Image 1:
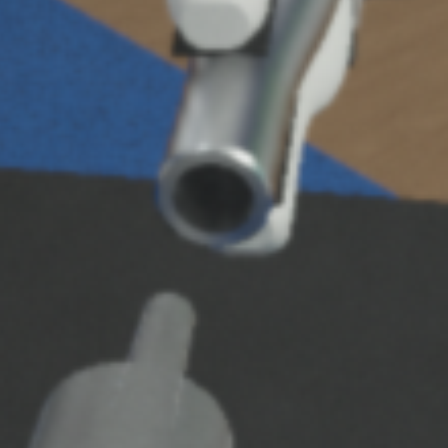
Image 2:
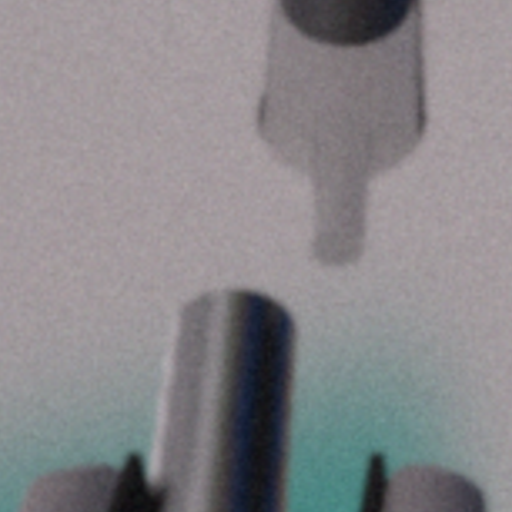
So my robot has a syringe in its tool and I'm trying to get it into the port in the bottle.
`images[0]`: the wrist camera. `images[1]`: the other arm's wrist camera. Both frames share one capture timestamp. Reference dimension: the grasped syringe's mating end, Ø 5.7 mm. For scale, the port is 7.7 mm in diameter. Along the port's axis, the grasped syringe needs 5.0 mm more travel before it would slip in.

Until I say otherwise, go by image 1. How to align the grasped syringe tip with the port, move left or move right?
right

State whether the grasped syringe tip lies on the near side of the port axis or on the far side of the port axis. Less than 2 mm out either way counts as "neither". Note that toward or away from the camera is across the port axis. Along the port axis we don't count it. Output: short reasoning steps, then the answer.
Image 1: tip at (169, 313), port at (213, 199)
Image 2: tip at (337, 248), port at (234, 331)
Let g be the gap along the axis, d the offset away from image 1's camera, and s the offset to the right in image 1
s ≈ -1.3 mm
In image 1 it looks 11.4 mm out along the axis: 0.53 g + 0.85 d + 0.01 s = 11.4
In image 2 it looks 8.4 mm across the axis (right is positive): 0.88 d + 0.48 s = 8.4
Solving: g = 5.1 mm, d = 10.3 mm
Final answer: far side
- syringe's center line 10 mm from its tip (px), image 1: (153, 376)
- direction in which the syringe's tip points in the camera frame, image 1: [0.04, -0.53, 0.85]
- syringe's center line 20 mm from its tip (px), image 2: (342, 116)
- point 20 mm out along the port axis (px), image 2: (249, 189)
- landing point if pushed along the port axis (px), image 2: (336, 286)
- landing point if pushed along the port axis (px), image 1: (177, 284)
